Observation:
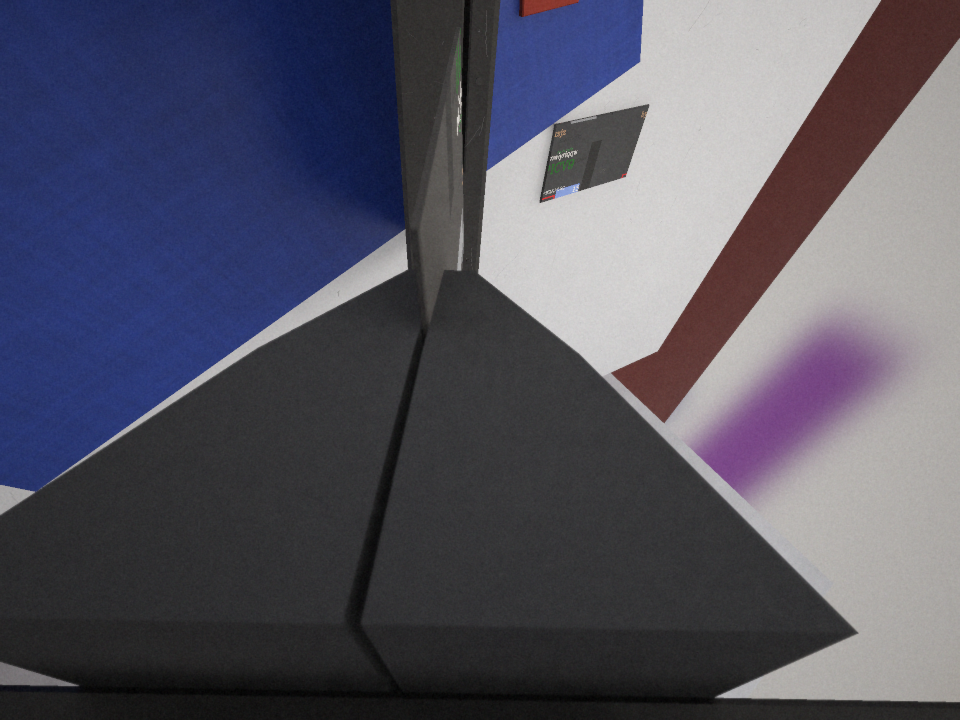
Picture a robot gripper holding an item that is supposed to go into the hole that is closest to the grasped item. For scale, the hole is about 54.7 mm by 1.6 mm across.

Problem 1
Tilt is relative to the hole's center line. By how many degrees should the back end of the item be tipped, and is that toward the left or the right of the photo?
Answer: 6°, toward the right.
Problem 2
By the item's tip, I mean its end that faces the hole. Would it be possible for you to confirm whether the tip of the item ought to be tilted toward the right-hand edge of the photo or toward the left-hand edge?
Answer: It ought to be tilted toward the left-hand edge.
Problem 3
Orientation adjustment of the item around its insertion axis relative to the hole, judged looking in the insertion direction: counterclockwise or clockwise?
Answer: clockwise
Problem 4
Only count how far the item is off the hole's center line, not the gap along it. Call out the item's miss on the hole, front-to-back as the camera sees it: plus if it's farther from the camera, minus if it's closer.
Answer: +8.4 mm
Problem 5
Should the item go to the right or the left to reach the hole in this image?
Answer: The right
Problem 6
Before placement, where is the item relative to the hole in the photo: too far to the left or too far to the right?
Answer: It's too far to the left.
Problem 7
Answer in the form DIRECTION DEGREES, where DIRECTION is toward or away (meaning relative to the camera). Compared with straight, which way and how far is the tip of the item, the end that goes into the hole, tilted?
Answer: away 5
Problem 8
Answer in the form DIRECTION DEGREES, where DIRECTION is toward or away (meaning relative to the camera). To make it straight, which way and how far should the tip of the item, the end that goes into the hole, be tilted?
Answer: toward 5
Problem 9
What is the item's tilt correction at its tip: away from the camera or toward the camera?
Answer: The tip needs 5° toward the camera.
